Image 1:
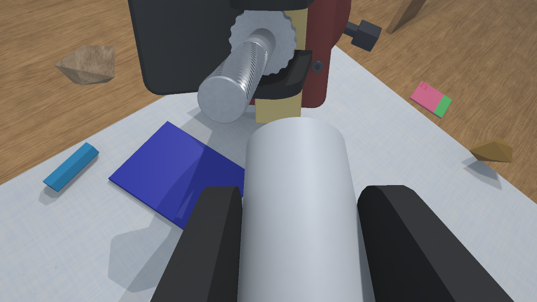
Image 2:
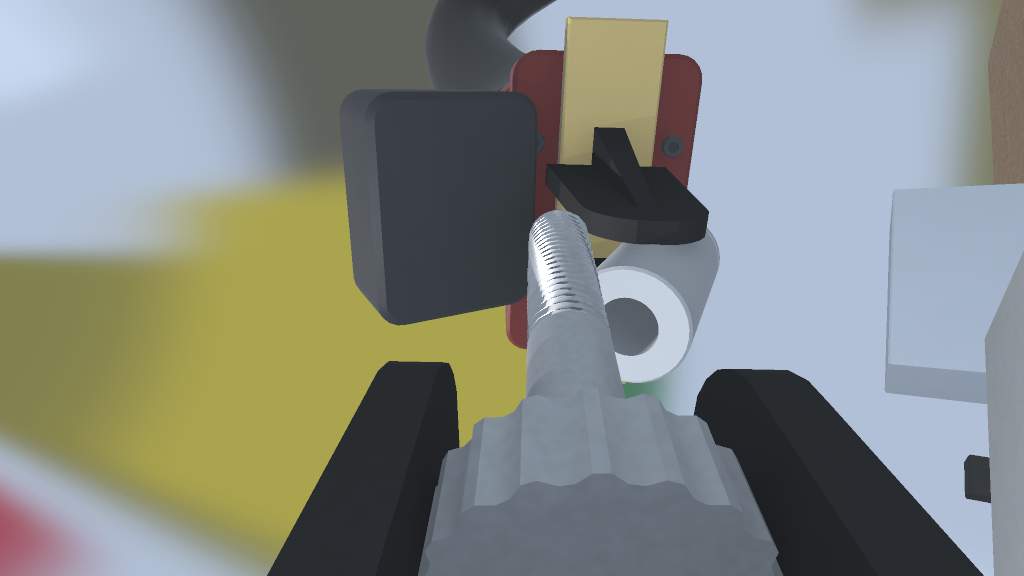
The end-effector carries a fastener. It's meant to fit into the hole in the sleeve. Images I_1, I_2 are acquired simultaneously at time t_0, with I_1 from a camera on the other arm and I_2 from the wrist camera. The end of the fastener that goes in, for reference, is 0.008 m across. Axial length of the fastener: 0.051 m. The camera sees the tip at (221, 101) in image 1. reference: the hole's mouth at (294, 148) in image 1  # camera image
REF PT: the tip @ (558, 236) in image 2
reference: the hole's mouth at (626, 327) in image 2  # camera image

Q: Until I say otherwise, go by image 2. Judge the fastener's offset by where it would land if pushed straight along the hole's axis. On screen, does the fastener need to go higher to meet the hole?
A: No
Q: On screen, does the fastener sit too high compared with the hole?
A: Yes
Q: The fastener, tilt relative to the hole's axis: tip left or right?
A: left
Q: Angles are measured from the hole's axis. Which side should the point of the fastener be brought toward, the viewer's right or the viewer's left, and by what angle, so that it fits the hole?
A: The viewer's right, 22°
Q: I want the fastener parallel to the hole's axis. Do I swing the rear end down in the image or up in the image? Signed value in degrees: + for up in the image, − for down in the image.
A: 7
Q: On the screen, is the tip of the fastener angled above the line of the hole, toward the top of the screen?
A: Yes
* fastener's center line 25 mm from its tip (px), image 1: (249, 60)
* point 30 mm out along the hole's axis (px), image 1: (288, 47)
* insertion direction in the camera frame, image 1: [0.00, 0.80, -0.59]
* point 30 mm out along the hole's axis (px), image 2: (547, 450)
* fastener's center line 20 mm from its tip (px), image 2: (565, 311)
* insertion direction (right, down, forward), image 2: [0.42, -0.31, 0.85]
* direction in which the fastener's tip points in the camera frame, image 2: [0.03, -0.46, 0.89]
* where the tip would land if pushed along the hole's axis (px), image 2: (562, 233)
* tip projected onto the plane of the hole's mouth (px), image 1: (220, 108)
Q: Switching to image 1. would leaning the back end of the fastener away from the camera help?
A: no
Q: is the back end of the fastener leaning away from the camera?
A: yes
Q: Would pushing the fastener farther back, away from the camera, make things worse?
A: No
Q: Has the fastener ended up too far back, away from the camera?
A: No
